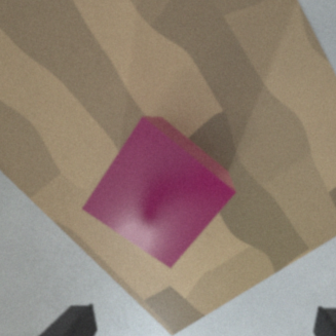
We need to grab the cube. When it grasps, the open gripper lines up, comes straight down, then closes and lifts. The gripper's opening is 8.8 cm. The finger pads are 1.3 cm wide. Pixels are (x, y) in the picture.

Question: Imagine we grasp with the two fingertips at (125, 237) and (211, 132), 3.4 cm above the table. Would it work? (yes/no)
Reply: yes
